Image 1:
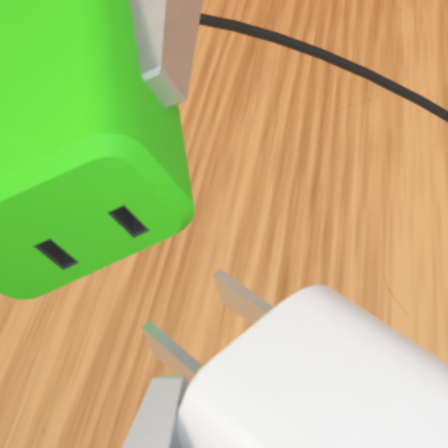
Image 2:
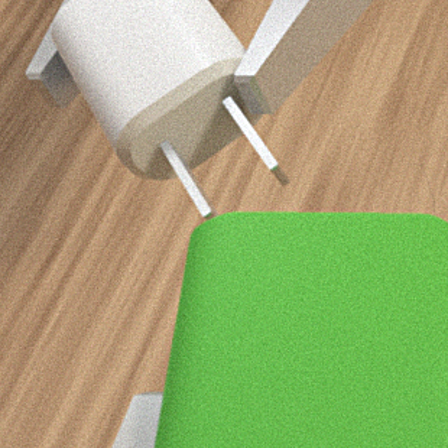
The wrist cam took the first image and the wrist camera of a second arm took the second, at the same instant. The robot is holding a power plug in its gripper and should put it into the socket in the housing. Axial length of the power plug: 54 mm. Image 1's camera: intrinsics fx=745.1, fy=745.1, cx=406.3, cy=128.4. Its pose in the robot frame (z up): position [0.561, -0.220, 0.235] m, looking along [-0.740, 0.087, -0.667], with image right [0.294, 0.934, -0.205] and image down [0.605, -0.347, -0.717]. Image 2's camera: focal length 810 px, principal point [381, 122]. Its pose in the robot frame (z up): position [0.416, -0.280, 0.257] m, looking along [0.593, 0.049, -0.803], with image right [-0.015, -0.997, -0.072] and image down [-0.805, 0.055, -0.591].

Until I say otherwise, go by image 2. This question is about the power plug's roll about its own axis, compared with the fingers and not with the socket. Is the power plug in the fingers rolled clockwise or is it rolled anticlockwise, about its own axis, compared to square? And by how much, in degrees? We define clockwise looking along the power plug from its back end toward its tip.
Anticlockwise, 9°
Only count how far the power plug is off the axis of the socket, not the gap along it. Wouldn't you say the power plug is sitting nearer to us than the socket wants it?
No
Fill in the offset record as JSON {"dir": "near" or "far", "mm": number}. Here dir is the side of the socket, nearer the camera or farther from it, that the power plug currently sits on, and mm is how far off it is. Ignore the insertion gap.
{"dir": "far", "mm": 7.1}
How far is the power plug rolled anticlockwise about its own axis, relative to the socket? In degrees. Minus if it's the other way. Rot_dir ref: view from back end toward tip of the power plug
-17
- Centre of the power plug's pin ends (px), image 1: [185, 309]
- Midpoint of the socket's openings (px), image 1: [92, 238]
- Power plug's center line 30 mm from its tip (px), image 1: [320, 417]
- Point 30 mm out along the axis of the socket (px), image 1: [97, 408]
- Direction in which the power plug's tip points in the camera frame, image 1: [-0.75, -0.32, 0.58]
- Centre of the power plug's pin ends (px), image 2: [249, 200]
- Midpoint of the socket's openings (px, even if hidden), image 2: [313, 271]
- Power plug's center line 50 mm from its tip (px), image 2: [129, 19]
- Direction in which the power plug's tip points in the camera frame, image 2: [0.55, 0.65, -0.53]
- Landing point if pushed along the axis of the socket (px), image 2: [238, 291]
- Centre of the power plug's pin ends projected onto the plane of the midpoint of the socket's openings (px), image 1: [175, 228]
